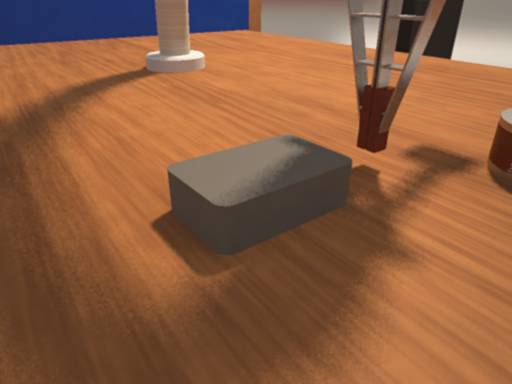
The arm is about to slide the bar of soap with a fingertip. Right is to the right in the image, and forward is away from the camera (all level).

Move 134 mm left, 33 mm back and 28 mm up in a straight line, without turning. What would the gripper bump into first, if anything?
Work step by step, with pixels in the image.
Path of the gripper's tip: (371, 148) to (161, 123)
Height above the table: 14 mm to 41 mm
After 49 mm, a finger hits the bar of soap at (297, 137).
Answer: The bar of soap
